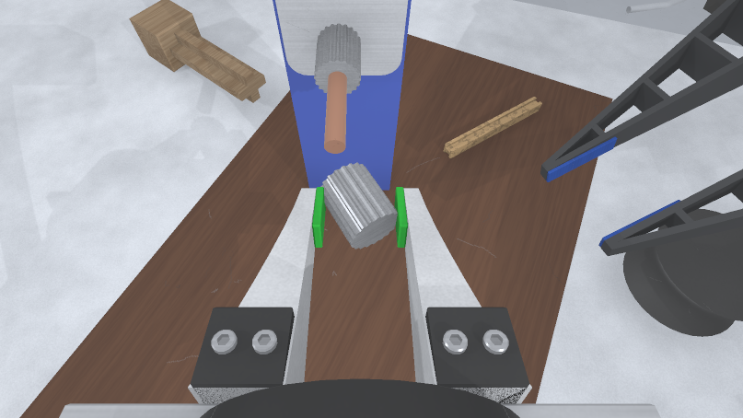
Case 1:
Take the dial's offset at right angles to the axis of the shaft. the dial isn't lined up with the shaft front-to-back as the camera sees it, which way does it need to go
forward, toward the camera

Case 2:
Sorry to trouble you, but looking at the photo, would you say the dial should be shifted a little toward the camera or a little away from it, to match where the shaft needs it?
toward

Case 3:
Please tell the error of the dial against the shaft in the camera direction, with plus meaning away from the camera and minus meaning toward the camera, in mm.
+2.6 mm

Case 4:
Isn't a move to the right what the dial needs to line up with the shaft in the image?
No

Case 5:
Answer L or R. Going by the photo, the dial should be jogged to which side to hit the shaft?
L

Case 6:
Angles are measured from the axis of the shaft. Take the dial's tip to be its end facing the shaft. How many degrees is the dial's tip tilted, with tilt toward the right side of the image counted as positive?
-31°
